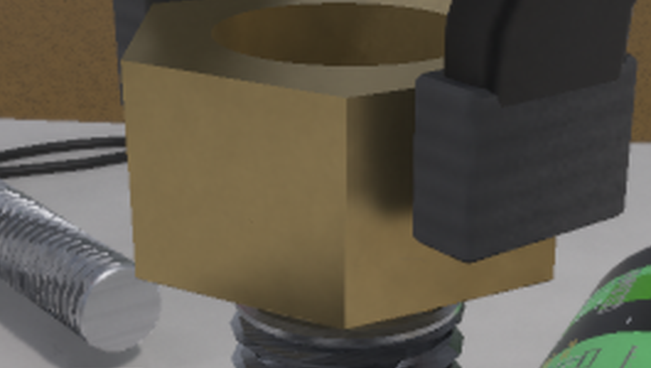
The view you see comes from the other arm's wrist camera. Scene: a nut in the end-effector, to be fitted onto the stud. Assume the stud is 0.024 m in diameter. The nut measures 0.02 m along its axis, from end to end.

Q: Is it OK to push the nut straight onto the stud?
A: Yes. It's lined up and straight, so slide it straight on.

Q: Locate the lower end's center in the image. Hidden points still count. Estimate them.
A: (345, 237)

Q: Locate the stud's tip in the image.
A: (348, 284)

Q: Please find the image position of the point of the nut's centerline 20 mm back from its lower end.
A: (346, 36)

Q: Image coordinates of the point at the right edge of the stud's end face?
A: (455, 284)

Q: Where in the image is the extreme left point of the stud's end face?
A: (240, 283)

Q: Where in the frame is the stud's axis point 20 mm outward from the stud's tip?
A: (348, 89)

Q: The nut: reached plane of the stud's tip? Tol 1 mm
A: No

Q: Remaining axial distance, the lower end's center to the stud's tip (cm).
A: 0.5 cm

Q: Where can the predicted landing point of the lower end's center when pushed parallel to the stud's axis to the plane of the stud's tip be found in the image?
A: (345, 283)

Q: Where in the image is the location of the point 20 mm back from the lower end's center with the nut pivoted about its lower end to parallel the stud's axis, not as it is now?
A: (346, 36)
